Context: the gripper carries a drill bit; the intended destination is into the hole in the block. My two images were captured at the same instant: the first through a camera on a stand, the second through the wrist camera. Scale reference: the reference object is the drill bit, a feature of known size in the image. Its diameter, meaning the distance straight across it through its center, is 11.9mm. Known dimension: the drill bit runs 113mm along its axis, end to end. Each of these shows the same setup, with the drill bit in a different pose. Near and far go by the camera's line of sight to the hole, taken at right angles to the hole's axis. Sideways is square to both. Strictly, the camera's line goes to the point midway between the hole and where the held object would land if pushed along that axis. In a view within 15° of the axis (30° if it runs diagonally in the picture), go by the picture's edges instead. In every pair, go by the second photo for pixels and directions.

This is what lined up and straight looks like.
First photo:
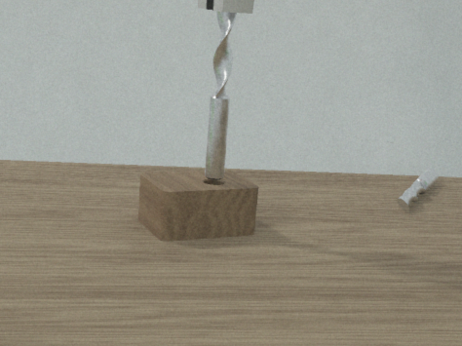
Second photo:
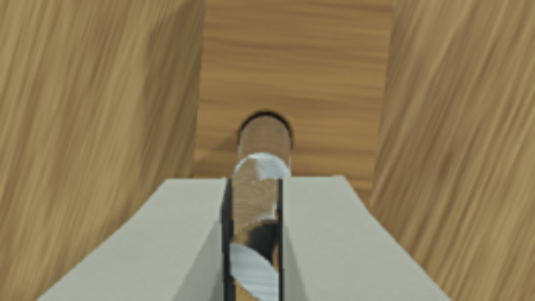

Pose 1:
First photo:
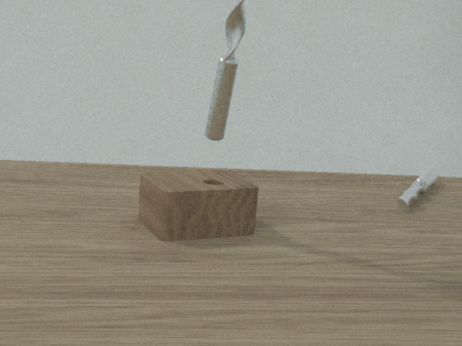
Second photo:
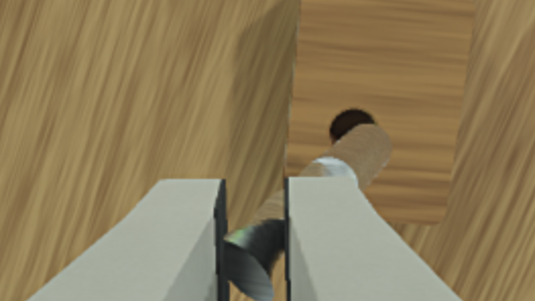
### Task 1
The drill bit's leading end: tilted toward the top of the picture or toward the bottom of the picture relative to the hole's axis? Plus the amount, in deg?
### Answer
Down, 1 degree
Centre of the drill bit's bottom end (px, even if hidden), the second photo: (368, 147)
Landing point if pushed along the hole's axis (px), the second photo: (360, 128)

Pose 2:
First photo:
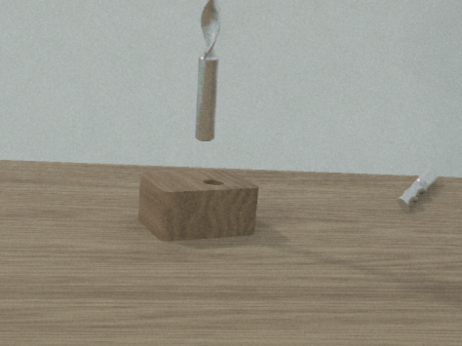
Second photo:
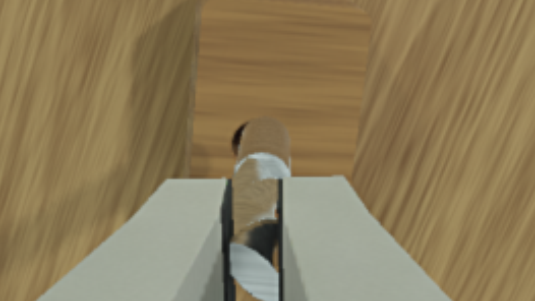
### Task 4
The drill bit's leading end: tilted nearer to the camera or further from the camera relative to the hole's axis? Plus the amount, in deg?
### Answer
Further, 7 degrees
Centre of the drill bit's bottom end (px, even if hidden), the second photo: (265, 139)
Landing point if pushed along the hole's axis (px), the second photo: (254, 113)
